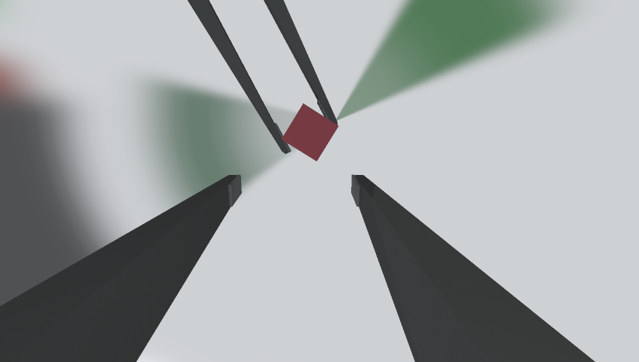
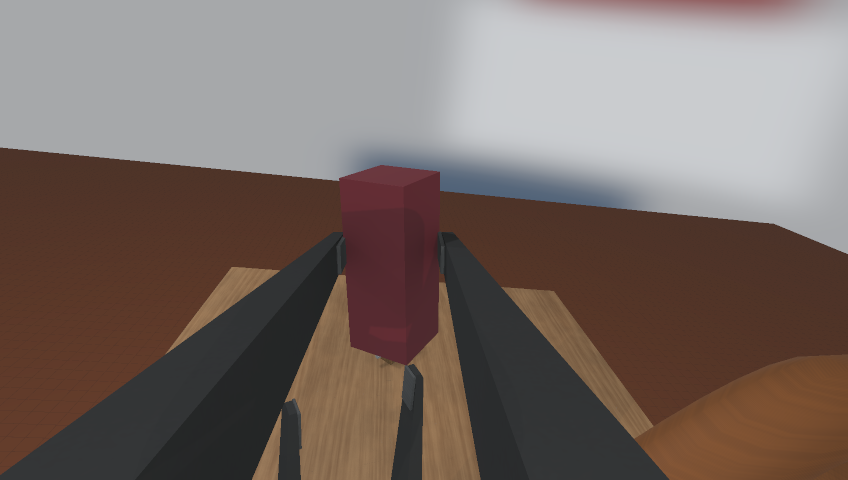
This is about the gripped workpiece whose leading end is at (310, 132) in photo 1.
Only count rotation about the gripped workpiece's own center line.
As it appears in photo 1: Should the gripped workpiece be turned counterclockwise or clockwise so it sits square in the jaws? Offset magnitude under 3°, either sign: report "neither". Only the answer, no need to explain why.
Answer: Clockwise
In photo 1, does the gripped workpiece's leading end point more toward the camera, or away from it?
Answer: Toward
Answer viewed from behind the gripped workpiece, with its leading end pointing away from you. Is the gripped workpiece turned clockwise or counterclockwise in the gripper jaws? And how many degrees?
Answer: Clockwise, 30°
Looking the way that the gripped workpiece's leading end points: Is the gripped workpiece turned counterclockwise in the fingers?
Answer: No
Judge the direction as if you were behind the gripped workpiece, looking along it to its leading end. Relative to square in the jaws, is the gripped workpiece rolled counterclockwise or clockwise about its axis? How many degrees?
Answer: Clockwise, 30°
